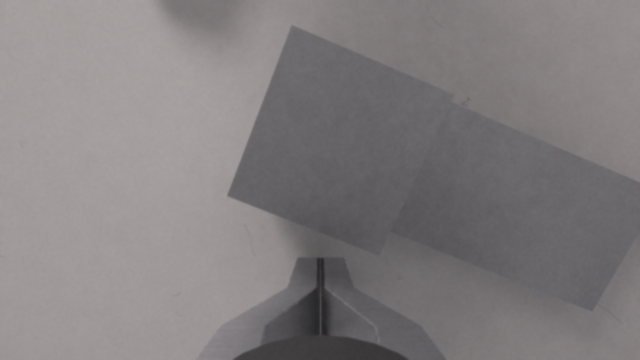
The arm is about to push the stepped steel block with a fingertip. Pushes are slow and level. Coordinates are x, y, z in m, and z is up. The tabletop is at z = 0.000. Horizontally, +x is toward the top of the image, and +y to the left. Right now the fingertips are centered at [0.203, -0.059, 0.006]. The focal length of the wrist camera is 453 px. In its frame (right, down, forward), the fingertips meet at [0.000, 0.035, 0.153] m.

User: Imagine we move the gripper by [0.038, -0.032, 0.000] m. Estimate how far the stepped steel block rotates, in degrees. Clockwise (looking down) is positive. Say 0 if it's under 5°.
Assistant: -23
